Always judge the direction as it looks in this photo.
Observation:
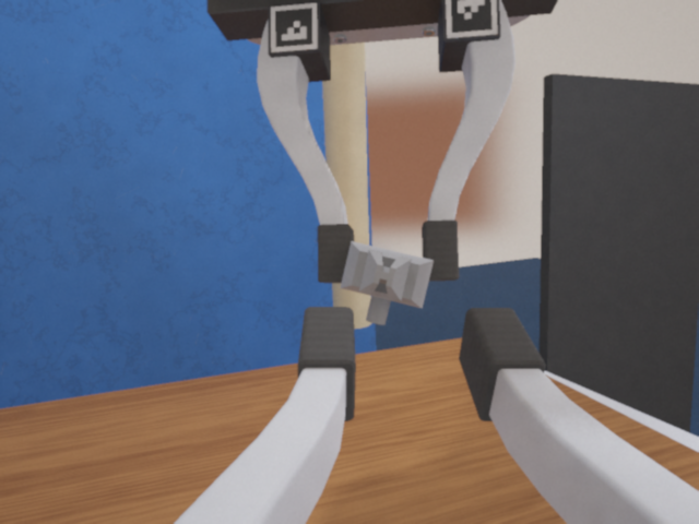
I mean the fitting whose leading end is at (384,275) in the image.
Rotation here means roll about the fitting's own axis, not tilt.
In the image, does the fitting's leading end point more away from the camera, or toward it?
Toward

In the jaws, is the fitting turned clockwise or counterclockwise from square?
Clockwise
